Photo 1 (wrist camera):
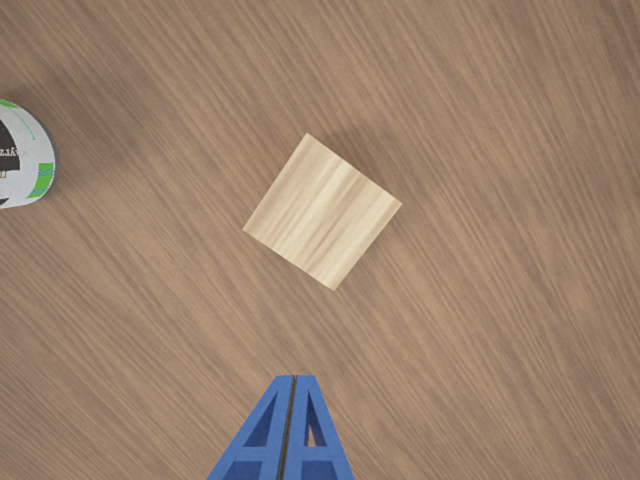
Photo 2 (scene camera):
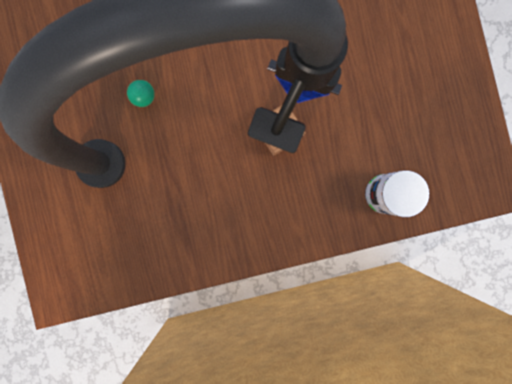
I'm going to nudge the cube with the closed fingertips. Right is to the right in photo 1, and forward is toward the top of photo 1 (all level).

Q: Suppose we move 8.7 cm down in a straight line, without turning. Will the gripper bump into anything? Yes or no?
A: No
